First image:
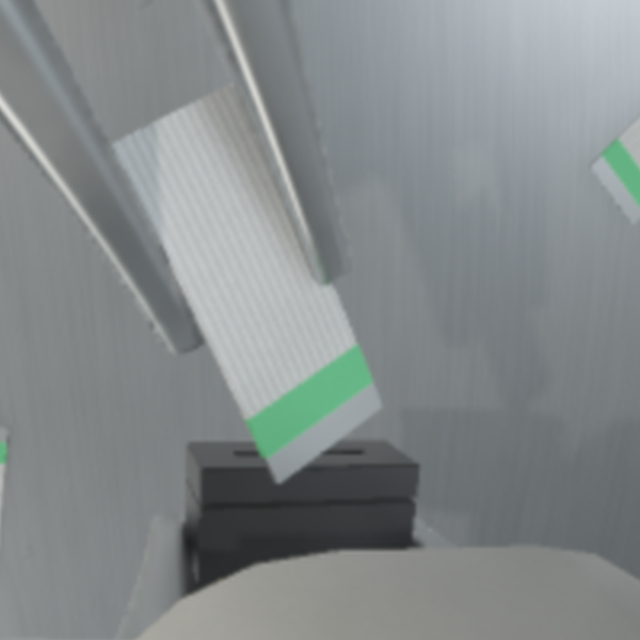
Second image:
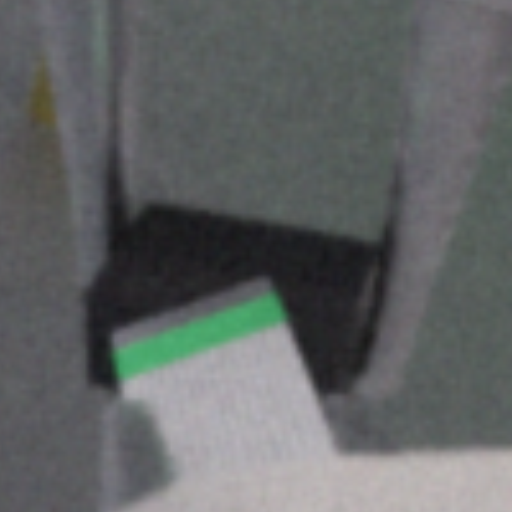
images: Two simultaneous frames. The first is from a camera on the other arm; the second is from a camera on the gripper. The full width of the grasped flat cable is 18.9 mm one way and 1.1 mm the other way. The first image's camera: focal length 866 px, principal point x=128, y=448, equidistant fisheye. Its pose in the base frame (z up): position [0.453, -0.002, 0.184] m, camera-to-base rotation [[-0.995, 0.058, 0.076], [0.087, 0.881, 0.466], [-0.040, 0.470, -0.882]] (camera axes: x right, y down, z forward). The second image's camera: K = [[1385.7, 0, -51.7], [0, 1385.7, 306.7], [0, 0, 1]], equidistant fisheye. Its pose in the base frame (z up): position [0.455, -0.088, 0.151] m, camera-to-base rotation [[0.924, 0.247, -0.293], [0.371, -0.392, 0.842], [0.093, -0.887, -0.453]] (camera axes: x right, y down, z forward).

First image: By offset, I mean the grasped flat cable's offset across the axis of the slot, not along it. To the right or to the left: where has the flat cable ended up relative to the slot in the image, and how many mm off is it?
To the right, 4 mm
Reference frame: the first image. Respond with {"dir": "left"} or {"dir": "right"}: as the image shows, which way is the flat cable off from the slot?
{"dir": "right"}
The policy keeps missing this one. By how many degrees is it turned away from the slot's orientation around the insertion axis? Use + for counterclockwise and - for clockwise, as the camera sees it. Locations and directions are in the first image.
19°
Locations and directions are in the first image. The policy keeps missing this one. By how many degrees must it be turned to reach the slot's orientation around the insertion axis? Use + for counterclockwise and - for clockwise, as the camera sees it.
-19°
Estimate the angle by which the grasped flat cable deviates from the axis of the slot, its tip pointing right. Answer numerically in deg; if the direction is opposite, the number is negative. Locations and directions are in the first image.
24
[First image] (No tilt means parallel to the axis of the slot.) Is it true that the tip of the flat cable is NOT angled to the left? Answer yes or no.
yes
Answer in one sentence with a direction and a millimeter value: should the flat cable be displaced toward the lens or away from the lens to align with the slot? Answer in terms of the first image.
It should be displaced 11 mm away from the lens.
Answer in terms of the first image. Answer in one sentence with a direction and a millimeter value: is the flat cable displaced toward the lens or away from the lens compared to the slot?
It is displaced 11 mm toward the lens.
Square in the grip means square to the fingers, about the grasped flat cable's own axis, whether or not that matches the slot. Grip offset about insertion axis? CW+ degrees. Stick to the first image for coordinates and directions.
-22°
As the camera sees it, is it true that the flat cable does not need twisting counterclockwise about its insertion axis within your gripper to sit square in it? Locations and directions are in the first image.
Yes
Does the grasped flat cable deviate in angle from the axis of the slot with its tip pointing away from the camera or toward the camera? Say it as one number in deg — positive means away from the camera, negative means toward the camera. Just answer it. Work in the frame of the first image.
15
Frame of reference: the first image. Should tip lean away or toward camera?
toward
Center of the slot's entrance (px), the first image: x=301, y=452
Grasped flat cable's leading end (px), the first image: x=330, y=443
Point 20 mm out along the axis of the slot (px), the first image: x=307, y=317
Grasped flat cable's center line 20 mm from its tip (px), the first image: x=272, y=312
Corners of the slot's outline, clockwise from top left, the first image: x=234, y=452, x=361, y=449, x=365, y=452, x=237, y=455
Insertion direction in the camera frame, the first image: [0.00, 0.97, 0.26]
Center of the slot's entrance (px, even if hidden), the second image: x=207, y=369
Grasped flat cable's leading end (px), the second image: x=191, y=308
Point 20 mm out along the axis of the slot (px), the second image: x=149, y=476
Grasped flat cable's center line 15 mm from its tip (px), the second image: x=211, y=379
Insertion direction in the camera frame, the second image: [0.45, -0.56, 0.69]
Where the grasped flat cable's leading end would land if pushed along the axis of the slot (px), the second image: x=203, y=286
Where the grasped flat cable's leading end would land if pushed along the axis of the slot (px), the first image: x=327, y=476
